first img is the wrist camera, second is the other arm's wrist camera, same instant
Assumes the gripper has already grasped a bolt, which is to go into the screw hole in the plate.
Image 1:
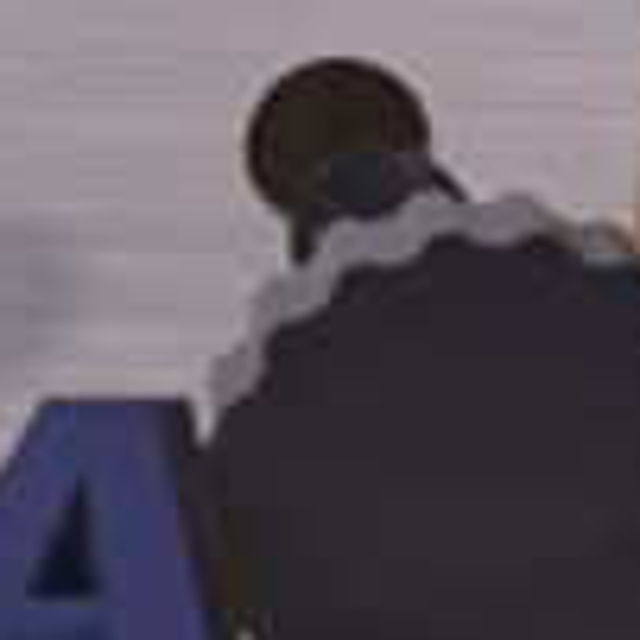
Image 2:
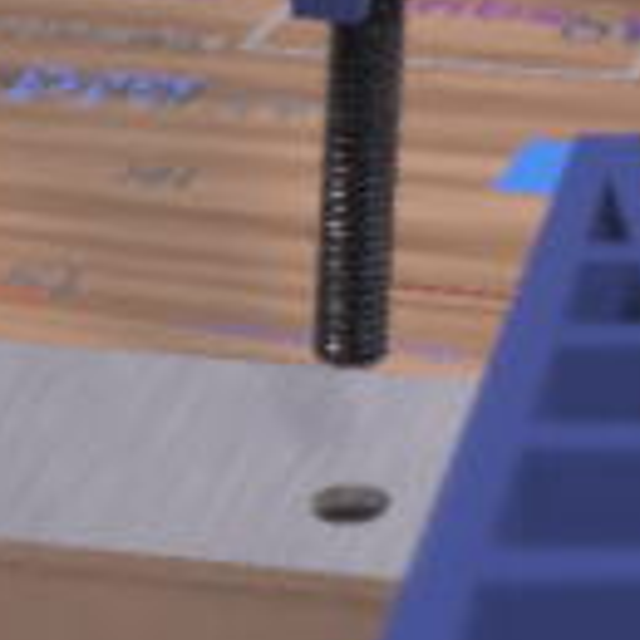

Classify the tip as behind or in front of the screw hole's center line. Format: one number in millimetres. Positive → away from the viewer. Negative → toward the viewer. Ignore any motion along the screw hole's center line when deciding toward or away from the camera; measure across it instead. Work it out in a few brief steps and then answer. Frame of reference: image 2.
Image 2: tip at (349, 354), screw hole at (349, 503)
Image 1: tip at (380, 232), screw hole at (338, 149)
Let g be the gap along the axis, d the offset away from image 2's camera, and s the offset to the right in image 2
s ≈ 0.7 mm
In image 2 it looks 14.8 mm out along the axis: 0.88 g + 0.48 d = 14.8
In image 1 it looks 0.6 mm across the axis (right is positive): -1.0 d + 0.08 s = 0.6
Solving: g = 17.1 mm, d = -0.5 mm
=> -0.5

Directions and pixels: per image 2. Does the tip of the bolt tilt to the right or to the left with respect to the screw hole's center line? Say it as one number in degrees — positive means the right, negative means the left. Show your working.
Tip at (349, 354)
30 mm back along its center line: (364, 78)
If it were straight, that would be at (337, 77)
The difference has a component of 26.4 px to the right
At about 10.06 px/mm, that's 26.4 / 10.06 = 2.6 mm
Its rear end leans asin(2.6 / 30) = 5° that way, so its tip points to the left
=> -5

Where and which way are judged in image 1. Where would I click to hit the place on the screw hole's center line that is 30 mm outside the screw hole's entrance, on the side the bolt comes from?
(401, 340)

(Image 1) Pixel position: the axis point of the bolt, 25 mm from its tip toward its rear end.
(429, 356)

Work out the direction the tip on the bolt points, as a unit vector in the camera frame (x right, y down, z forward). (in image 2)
[-0.05, 0.97, 0.25]

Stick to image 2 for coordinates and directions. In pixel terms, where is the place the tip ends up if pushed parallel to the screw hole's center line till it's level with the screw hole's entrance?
(356, 505)

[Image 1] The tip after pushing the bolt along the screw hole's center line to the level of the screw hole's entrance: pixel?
(345, 131)
